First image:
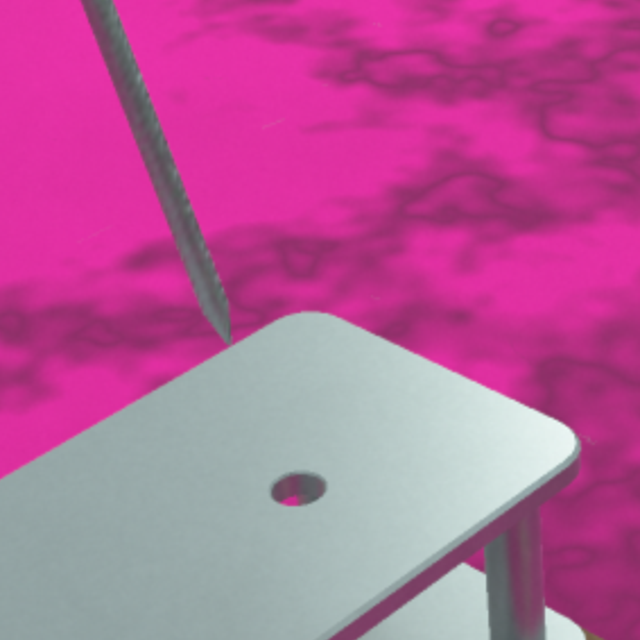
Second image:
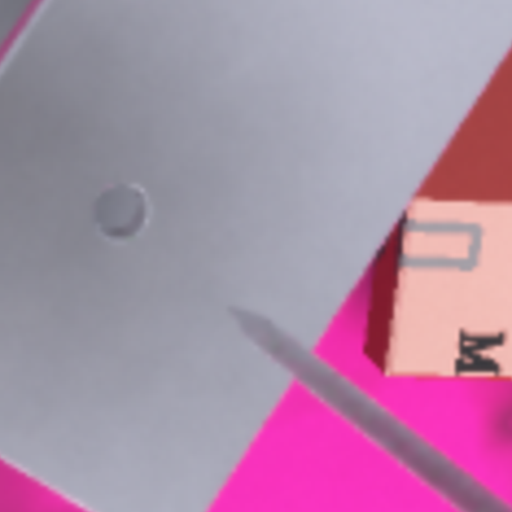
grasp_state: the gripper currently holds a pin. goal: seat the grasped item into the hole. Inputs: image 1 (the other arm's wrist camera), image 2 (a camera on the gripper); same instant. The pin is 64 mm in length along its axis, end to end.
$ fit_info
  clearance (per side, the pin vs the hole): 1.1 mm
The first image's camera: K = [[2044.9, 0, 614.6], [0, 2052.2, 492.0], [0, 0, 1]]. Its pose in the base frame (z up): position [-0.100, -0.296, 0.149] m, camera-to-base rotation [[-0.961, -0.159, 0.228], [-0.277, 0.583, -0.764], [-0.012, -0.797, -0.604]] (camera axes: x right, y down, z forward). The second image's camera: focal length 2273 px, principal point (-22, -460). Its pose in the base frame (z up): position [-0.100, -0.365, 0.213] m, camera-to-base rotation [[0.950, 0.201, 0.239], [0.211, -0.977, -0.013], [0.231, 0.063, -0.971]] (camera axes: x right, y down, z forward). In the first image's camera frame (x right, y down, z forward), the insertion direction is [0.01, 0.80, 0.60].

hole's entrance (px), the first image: (297, 488)
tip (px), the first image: (229, 344)
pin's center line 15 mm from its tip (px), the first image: (162, 170)
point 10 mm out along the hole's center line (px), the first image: (284, 384)
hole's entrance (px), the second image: (121, 212)
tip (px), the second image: (231, 309)
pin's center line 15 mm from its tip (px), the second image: (355, 406)
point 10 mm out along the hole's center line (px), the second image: (161, 261)
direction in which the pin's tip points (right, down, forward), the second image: [-0.45, -0.13, 0.88]
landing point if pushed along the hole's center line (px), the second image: (181, 251)
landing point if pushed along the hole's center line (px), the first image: (247, 460)
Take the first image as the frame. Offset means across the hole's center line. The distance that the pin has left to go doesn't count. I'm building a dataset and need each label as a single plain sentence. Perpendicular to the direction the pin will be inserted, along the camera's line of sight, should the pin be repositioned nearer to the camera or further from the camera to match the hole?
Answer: It should be repositioned nearer to the camera.
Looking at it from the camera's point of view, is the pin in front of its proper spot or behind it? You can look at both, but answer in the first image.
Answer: behind
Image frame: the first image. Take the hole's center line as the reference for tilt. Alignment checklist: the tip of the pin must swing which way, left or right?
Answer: left
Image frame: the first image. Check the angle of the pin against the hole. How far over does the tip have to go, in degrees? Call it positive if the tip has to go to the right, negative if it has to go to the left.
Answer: -12°
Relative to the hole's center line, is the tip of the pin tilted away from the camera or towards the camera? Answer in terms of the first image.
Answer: towards
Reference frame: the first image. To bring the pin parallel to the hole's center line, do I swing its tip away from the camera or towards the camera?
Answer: away
